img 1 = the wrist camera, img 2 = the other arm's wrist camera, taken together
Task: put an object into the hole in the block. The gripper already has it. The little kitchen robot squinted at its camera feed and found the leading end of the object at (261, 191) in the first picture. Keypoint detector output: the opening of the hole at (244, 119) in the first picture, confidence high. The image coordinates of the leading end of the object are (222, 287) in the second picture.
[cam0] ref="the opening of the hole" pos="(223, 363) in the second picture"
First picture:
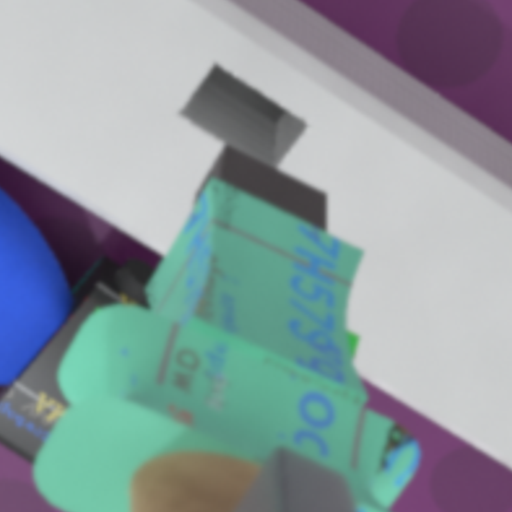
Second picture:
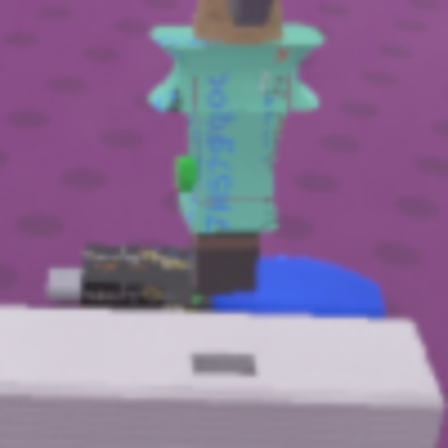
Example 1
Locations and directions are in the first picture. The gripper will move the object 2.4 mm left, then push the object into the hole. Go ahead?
No. Swing the object's back end 4° toward the camera, pivoting on its leading end. Roll it 6° clockwise, as seen from its back end. Then make that move, and slide it straight in.
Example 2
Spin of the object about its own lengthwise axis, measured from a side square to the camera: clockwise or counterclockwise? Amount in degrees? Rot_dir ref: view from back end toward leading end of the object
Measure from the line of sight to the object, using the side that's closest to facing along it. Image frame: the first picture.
Clockwise, 23°
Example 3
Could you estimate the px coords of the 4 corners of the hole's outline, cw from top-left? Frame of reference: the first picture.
(215, 63), (309, 125), (272, 174), (178, 114)
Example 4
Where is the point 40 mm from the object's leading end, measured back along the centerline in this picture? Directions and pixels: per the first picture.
(236, 477)
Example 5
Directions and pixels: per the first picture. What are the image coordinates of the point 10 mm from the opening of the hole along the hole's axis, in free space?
(238, 161)
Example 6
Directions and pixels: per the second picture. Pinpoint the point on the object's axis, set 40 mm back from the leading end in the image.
(236, 59)
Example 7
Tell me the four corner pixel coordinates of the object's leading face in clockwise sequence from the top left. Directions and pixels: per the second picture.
(190, 281), (247, 278), (254, 293), (196, 296)
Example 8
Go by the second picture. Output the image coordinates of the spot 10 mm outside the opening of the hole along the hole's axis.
(229, 314)
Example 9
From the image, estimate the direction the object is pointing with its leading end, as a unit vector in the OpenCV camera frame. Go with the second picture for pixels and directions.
[-0.03, 0.82, 0.56]
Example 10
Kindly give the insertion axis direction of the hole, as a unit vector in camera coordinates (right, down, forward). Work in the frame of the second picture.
[-0.07, 0.79, 0.61]
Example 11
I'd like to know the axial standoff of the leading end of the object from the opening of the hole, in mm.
16.1 mm
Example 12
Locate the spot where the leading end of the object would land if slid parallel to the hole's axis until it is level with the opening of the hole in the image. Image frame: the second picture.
(212, 367)
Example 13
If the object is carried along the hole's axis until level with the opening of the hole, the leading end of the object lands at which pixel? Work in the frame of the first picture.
(268, 121)
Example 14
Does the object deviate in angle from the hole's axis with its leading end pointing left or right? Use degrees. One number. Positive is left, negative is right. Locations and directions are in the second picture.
-3
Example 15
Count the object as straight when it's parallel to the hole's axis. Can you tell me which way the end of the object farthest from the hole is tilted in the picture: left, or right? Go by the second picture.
Left
